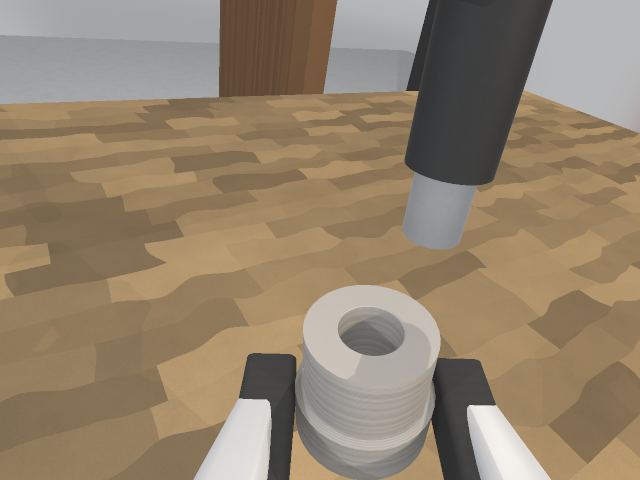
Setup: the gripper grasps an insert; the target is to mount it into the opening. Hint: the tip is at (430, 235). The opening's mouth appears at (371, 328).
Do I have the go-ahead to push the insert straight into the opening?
No. Tilt the insert's tail end 4° to the left and 4° toward the viewer, pivoting on its tip. Shift the insert 7.0 mm to the left and 11.9 mm toward the viewer. Then slide it straight in.
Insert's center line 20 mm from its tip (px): (463, 112)
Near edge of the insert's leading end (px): (429, 248)
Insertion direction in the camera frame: [-0.02, 0.83, 0.56]
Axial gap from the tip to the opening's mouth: 11.9 mm
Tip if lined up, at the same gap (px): (378, 270)
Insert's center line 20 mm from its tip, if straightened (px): (453, 114)
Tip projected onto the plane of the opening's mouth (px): (419, 290)
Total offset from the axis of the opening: 13.8 mm
